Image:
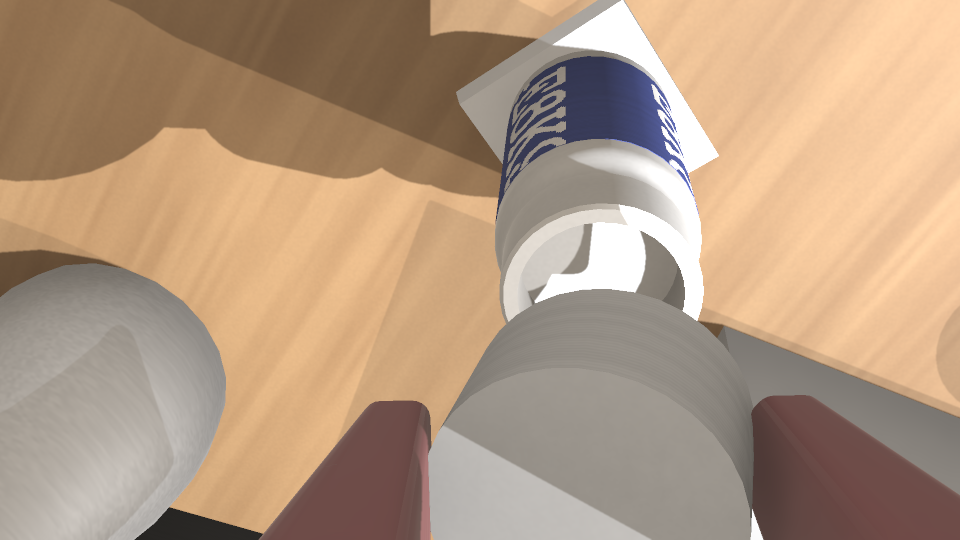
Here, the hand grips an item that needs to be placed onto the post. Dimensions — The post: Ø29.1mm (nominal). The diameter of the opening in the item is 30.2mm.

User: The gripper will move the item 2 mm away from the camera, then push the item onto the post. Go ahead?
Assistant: No. Swing the item's tail end 10° right and 8° away from the camera, pivoting on its leading end. Then make that move, and slide it straight on.
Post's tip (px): [600, 297]
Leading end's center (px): [609, 418]
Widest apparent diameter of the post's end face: 196 px
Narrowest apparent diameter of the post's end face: 168 px
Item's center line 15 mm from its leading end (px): [588, 489]
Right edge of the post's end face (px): [699, 291]
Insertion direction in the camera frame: [0.07, -0.49, 0.87]
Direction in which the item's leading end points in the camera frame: [0.25, -0.37, 0.89]
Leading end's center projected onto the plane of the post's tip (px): [600, 286]
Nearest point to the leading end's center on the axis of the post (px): [609, 430]
